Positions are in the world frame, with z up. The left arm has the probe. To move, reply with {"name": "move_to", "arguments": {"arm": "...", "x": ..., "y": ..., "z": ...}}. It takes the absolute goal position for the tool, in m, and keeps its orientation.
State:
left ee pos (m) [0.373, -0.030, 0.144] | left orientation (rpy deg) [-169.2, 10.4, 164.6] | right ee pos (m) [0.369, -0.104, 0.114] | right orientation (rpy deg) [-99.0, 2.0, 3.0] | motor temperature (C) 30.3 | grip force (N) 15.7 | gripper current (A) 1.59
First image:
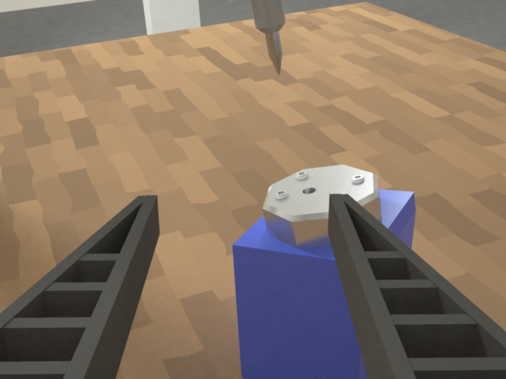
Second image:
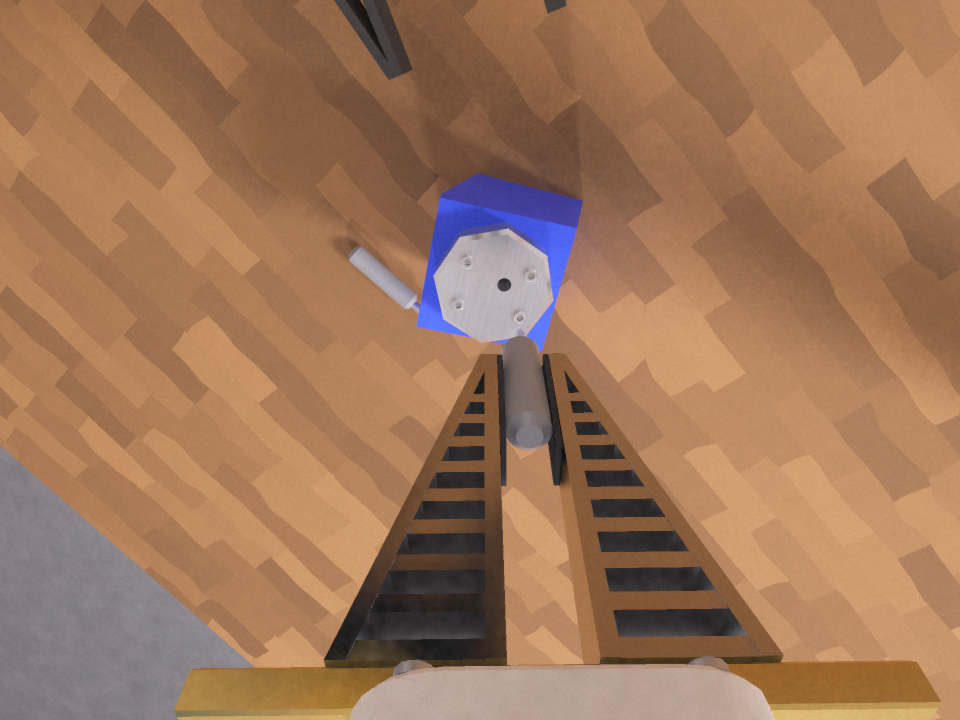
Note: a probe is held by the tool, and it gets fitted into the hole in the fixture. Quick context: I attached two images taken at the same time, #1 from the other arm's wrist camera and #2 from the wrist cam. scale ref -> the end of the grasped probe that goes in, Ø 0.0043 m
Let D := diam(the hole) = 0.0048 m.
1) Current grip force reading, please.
15.7 N
